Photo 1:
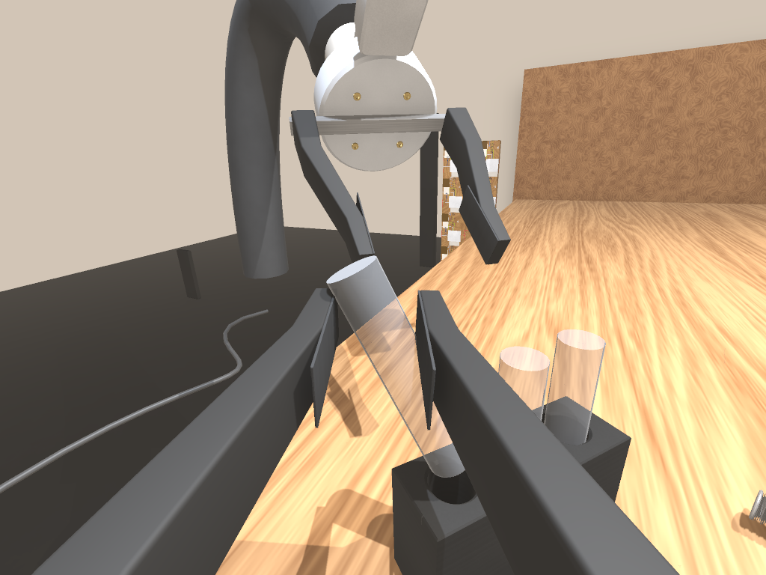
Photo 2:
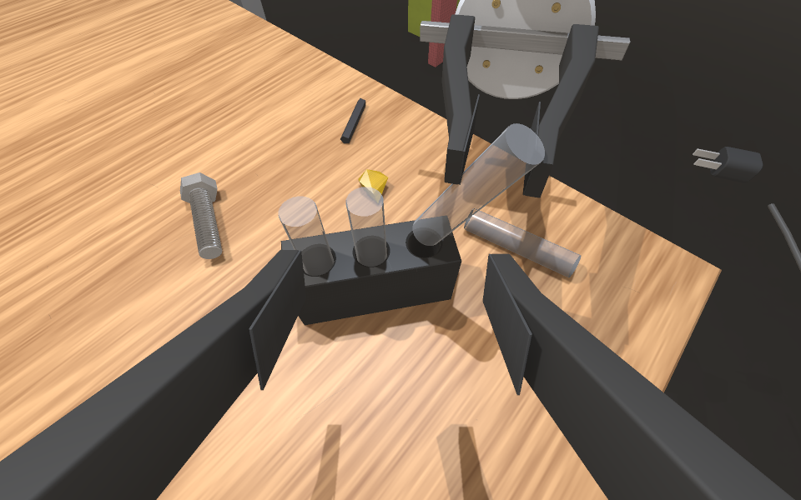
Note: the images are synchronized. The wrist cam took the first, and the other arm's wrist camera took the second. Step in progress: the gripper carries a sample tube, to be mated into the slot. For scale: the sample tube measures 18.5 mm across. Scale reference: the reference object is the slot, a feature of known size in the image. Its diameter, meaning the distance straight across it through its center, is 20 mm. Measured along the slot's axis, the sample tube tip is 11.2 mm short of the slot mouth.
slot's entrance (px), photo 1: (452, 479)
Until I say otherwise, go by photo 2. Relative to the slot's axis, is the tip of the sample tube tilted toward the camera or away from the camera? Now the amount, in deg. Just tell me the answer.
away, 6°
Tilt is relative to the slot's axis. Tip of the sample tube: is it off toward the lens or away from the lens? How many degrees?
Away from the lens, 6°
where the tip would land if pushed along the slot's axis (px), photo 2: (425, 242)
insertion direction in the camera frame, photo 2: [0.00, 0.52, 0.85]
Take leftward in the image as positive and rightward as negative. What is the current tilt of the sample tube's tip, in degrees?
24°
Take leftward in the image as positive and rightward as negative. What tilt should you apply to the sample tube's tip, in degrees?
-24°
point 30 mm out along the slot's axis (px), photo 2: (427, 212)
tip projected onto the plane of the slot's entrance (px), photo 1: (451, 480)
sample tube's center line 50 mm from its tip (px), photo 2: (474, 189)
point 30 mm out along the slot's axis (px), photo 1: (455, 419)
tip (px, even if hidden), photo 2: (426, 231)
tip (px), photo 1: (451, 458)
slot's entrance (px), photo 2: (424, 242)
